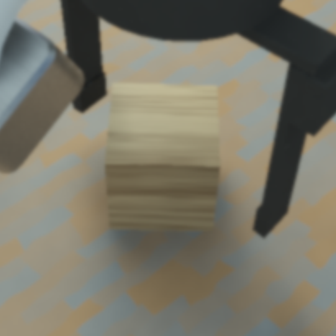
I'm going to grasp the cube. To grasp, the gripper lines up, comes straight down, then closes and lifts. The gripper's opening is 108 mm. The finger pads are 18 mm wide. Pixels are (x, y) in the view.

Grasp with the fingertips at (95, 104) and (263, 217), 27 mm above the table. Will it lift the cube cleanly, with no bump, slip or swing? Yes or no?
Yes
